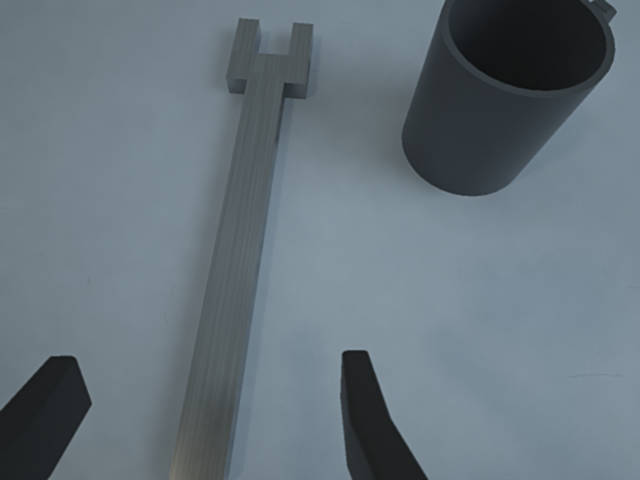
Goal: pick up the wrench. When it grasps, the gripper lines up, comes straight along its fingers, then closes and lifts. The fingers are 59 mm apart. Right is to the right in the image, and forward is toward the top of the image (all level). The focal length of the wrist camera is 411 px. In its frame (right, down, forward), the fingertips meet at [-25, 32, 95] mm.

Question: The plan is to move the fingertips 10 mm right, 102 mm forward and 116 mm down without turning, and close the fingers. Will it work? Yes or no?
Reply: No

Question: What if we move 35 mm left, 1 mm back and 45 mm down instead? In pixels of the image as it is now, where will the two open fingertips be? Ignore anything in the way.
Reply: [45, 395] and [226, 391]

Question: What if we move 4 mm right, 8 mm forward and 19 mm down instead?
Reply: [140, 356] and [349, 352]

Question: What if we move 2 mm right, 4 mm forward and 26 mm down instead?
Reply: [141, 374] and [342, 369]

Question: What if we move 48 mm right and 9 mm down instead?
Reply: [296, 384] and [525, 379]

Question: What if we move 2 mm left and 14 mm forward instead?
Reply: [89, 319] and [332, 315]

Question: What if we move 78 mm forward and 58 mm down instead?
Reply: [192, 200] and [328, 199]
